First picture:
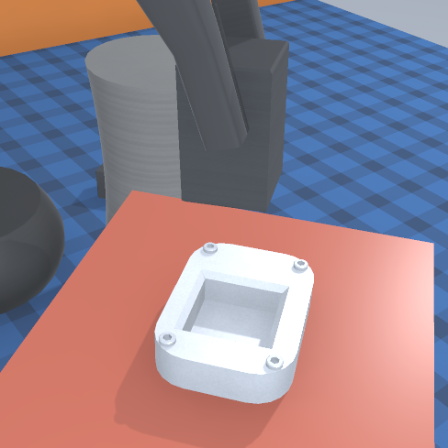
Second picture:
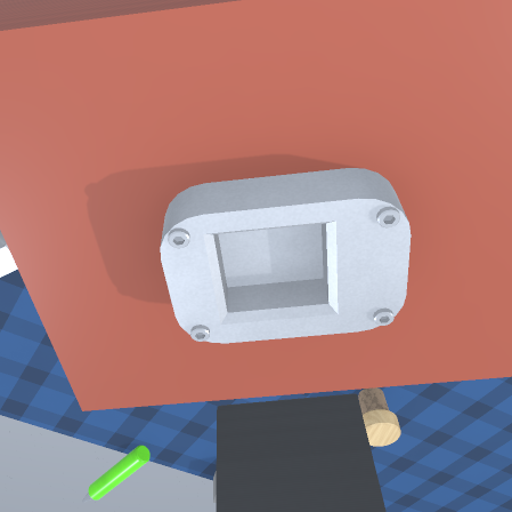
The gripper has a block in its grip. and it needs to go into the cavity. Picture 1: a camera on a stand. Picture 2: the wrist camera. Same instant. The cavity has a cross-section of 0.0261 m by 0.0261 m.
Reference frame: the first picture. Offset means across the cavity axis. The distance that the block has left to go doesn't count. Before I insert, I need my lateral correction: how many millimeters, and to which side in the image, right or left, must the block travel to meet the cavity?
2.4 mm, right
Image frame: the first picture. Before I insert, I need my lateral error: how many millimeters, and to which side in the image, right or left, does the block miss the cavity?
2.4 mm, left
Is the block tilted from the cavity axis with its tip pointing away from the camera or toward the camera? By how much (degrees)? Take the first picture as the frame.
toward, 1 degree
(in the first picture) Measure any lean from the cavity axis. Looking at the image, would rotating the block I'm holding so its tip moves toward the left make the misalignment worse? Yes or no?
No
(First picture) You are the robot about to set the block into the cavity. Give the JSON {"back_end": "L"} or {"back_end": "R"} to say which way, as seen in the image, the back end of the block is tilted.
{"back_end": "L"}
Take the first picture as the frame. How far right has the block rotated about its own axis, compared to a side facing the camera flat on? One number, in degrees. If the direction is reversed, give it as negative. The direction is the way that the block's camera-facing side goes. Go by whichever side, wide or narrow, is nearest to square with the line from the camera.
-14
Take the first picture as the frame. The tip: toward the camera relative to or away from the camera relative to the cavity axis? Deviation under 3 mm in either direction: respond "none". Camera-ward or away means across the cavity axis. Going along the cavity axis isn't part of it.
none
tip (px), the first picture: [233, 186]
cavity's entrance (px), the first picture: [234, 306]
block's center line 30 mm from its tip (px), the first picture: [234, 81]
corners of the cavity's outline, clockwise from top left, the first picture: [205, 273], [282, 288], [266, 343], [181, 325]
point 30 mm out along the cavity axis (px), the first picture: [239, 227]
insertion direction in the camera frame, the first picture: [-0.05, 0.80, 0.59]
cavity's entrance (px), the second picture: [274, 276]
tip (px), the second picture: [290, 439]
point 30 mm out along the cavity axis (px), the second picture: [285, 383]
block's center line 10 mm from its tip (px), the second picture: [297, 497]
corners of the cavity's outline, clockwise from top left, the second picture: [213, 240], [327, 228], [329, 309], [227, 318]
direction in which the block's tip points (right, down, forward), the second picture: [-0.01, -0.52, 0.86]
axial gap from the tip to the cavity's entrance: 43.3 mm
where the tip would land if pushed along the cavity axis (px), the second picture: [273, 269]
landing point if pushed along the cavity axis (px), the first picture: [226, 305]
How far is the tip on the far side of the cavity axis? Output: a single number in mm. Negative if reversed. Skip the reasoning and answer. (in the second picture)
-2.4
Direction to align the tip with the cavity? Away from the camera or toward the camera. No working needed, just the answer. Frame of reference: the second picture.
away
